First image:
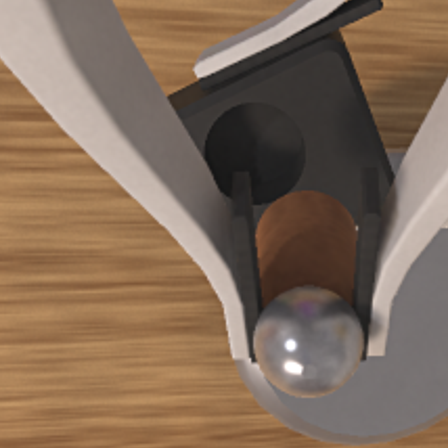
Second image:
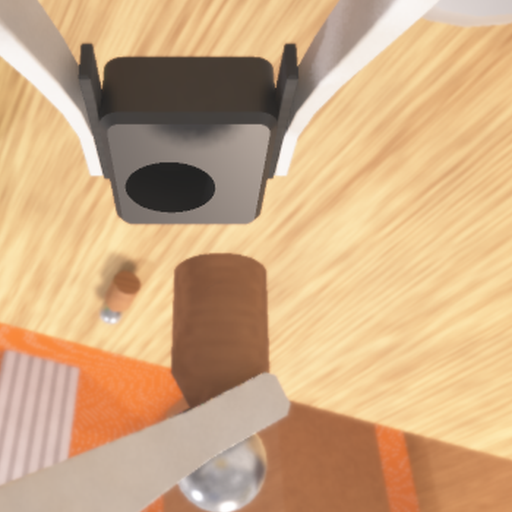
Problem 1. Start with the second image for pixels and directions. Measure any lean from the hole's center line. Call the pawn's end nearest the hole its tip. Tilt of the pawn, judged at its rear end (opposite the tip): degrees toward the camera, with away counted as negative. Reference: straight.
-3°
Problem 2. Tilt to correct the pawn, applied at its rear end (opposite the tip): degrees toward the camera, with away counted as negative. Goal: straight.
3°
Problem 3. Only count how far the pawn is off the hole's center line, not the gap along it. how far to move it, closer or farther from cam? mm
farther, 4.9 mm
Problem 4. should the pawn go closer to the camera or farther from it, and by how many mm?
farther from the camera, 4.9 mm
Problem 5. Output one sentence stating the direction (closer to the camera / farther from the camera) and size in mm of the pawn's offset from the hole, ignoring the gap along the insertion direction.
The pawn is 4.9 mm closer to the camera.
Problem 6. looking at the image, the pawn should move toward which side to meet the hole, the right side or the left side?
the left side
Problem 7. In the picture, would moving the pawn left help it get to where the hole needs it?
Yes
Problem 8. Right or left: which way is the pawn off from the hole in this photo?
It's off to the right.
